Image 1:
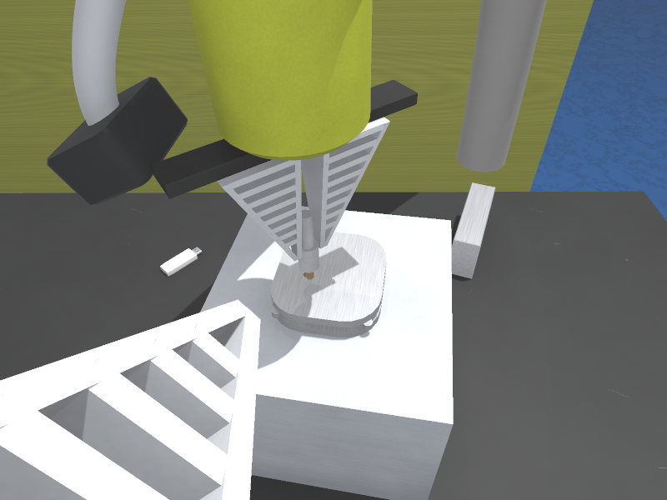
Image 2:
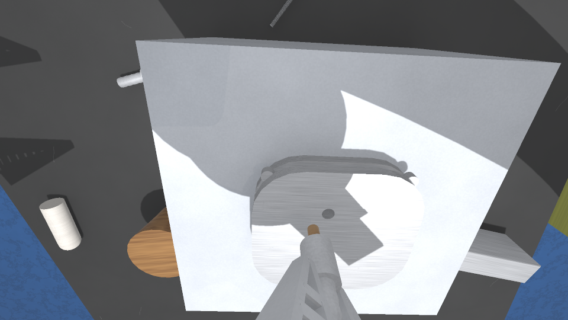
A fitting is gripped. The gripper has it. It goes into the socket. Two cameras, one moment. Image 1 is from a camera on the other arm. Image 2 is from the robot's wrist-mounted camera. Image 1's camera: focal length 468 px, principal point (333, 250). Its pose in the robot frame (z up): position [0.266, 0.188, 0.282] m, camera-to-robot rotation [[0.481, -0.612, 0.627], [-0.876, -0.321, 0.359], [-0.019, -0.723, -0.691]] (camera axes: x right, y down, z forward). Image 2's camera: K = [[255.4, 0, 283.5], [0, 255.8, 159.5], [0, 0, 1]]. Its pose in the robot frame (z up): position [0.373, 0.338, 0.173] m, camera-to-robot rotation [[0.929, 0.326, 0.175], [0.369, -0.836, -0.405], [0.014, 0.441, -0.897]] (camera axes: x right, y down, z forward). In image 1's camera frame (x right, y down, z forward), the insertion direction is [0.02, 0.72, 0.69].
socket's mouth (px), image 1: (307, 274)
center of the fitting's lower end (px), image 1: (310, 276)
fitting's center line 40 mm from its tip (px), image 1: (305, 218)
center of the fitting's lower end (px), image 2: (313, 228)
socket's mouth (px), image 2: (328, 214)
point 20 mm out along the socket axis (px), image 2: (339, 255)
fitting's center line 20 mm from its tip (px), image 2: (320, 275)
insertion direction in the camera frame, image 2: [-0.01, -0.44, 0.90]
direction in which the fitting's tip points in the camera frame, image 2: [-0.01, -0.44, 0.90]
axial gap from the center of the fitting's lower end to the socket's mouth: 5.1 mm
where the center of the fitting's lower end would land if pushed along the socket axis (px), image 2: (311, 219)
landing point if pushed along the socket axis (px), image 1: (310, 283)
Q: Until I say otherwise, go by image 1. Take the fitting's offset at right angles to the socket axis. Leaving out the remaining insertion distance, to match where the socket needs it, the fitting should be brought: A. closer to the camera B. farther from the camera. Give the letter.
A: B
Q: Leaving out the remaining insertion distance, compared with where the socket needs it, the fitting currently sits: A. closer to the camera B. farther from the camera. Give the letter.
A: A
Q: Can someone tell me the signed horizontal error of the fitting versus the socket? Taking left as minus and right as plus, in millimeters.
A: +1.1 mm
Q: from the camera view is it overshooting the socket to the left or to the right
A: to the right
